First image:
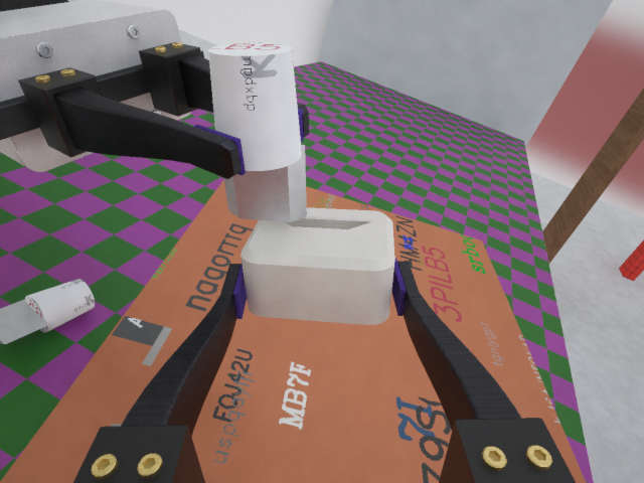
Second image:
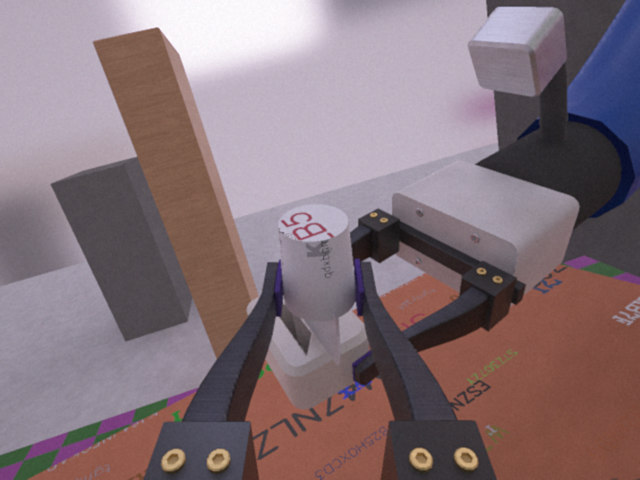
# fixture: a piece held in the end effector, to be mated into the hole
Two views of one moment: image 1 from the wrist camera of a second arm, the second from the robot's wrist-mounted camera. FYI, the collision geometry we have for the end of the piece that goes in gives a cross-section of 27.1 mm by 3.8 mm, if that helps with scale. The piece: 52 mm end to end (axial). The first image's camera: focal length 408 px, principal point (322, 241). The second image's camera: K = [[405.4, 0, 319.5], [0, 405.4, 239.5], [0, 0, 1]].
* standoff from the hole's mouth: 3 mm
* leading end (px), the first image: (265, 217)
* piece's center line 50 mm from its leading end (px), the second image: (313, 226)
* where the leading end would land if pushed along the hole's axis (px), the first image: (266, 225)

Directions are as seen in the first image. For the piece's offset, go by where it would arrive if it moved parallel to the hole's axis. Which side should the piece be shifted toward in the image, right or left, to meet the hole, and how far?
Right, 19 mm
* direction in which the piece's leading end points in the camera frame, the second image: [0.07, 0.83, 0.55]

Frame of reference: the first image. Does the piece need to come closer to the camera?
No.

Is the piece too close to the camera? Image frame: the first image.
Yes.
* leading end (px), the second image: (324, 340)

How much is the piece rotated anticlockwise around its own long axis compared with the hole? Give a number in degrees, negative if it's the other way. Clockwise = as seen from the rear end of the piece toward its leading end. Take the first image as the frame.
-1
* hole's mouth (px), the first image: (321, 222)

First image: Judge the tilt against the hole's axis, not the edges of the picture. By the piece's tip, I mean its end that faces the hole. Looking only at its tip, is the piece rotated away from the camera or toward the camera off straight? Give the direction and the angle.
Away from the camera, 3°

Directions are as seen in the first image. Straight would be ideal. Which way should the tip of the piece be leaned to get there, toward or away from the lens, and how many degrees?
Toward the lens, 3°
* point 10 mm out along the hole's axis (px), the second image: (289, 303)
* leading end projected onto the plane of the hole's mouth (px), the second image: (325, 345)
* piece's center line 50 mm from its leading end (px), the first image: (251, 55)
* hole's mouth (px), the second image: (293, 321)
